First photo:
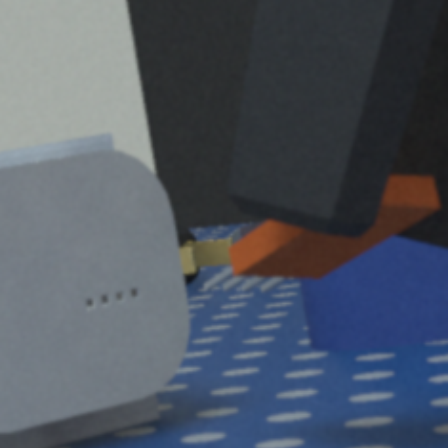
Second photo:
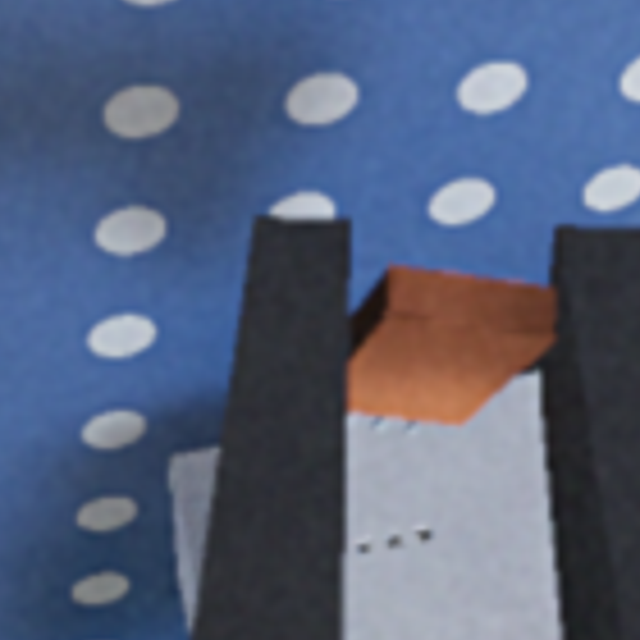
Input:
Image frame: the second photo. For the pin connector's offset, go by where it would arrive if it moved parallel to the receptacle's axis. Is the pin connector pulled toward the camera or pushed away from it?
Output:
pulled

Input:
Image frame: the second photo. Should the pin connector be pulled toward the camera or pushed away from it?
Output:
pushed

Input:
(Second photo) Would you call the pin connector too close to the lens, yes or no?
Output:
Yes

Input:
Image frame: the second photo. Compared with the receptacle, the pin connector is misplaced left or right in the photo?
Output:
Left

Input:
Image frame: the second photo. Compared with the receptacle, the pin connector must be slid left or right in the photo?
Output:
Right

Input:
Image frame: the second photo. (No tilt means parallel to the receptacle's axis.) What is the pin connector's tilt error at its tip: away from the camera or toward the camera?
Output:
The tip is off by 17° away from the camera.

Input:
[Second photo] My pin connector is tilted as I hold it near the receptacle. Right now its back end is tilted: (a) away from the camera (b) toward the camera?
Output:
b

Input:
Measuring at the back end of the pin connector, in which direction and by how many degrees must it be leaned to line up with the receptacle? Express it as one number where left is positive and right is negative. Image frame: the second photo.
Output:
+13°

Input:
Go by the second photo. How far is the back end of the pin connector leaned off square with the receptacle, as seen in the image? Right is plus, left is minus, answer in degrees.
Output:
13°

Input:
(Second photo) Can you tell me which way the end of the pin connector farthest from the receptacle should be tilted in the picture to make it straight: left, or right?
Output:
Left

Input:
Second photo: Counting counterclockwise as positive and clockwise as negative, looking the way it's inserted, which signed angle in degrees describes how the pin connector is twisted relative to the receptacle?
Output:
-14°

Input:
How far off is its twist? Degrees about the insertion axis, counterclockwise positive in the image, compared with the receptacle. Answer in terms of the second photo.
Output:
-14
